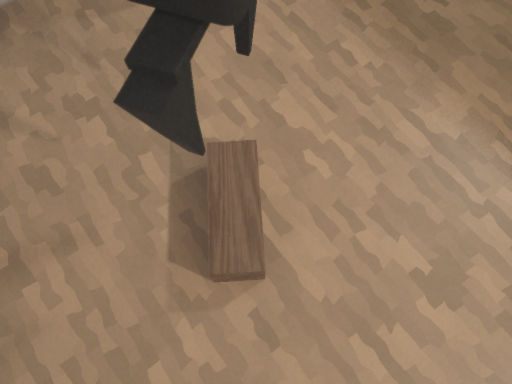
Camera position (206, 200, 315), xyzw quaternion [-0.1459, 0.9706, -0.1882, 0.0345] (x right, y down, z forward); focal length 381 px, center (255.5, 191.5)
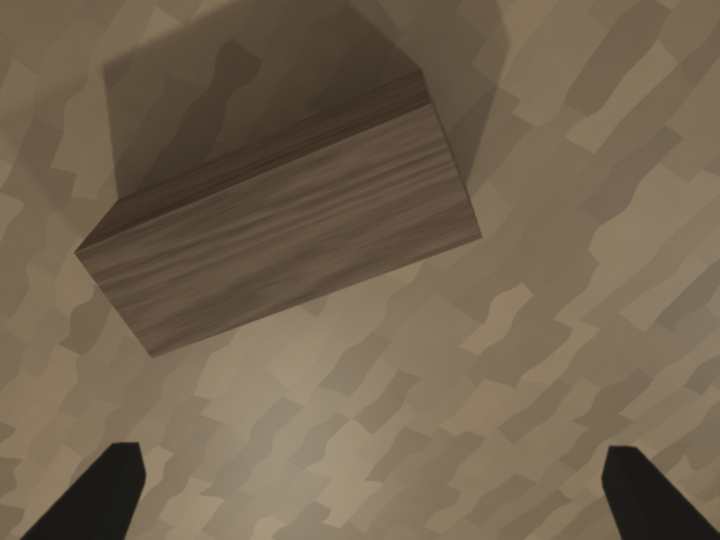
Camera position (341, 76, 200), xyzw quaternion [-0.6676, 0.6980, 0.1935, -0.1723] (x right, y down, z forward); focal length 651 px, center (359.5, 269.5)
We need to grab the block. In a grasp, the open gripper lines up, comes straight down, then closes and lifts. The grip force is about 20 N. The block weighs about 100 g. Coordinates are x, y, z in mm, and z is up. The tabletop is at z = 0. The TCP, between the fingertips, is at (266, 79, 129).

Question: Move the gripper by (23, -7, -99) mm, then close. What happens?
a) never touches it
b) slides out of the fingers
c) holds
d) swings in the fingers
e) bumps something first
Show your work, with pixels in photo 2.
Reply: Open fingertips: (262, 115) and (527, 114)
Their height above the table: 30 mm
Way in: clear.
The fingers overlap it by 7 mm from their tips.
They meet a corner or a slope.
That's too steep for friction to hold.
Answer: b
